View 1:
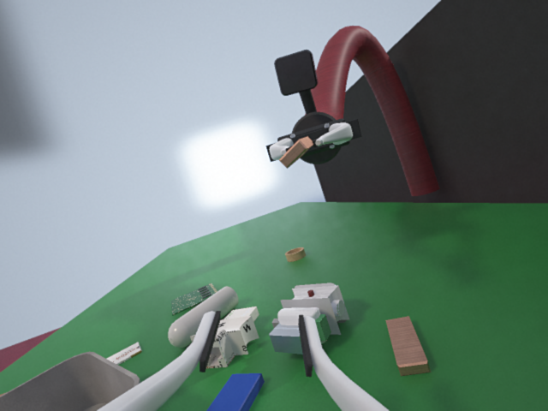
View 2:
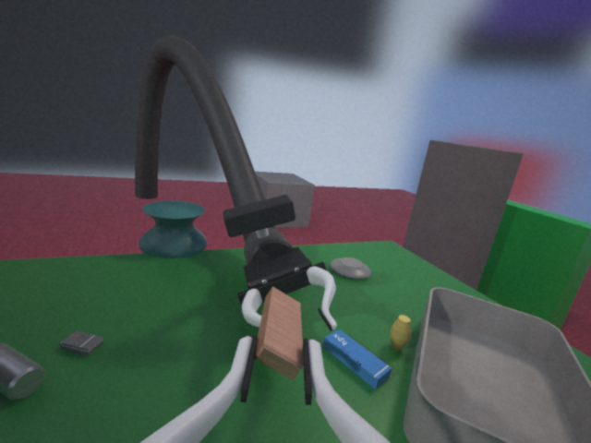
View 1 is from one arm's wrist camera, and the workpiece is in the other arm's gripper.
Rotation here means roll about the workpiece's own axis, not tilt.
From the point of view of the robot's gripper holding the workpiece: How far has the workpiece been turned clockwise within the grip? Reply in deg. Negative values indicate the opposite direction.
29
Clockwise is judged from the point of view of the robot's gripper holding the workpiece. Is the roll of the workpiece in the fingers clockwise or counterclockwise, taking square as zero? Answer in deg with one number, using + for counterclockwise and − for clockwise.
-29
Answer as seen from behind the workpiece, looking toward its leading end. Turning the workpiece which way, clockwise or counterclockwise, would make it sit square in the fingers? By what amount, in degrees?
29° counterclockwise
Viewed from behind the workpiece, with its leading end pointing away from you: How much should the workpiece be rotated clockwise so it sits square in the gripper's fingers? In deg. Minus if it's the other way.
-29
